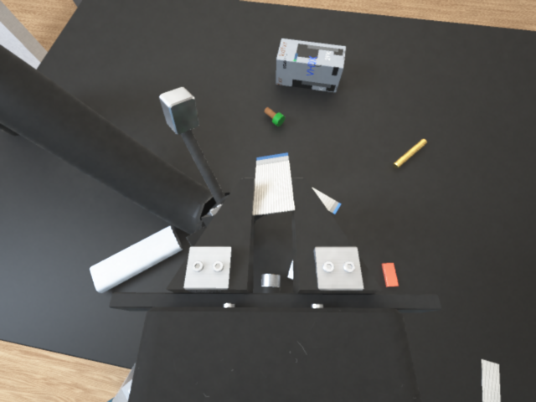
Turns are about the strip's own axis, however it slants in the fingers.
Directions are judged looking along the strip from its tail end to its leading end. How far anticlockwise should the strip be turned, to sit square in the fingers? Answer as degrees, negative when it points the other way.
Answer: -9
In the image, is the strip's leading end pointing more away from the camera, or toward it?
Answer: away
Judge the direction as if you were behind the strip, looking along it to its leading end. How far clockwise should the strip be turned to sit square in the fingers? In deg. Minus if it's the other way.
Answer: +9
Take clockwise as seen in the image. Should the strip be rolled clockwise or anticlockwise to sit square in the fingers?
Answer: clockwise
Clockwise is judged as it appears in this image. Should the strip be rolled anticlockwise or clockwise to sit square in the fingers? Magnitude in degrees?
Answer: clockwise, 9 deg
